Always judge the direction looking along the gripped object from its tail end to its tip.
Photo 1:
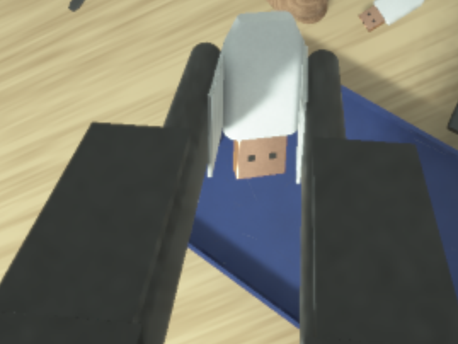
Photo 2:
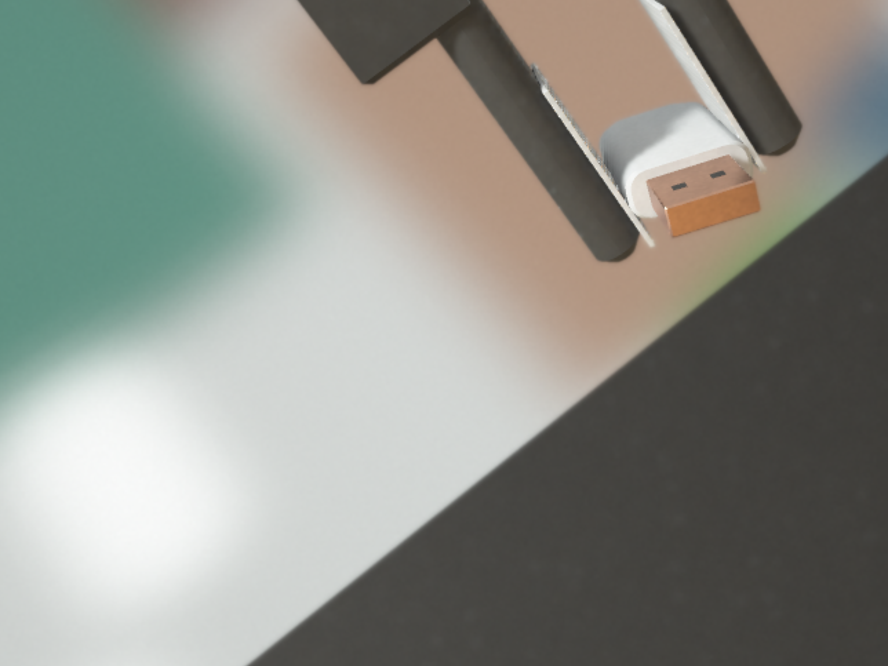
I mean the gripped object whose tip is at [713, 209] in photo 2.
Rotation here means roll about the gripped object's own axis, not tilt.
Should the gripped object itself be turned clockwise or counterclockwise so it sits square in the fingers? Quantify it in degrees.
Clockwise, 18°
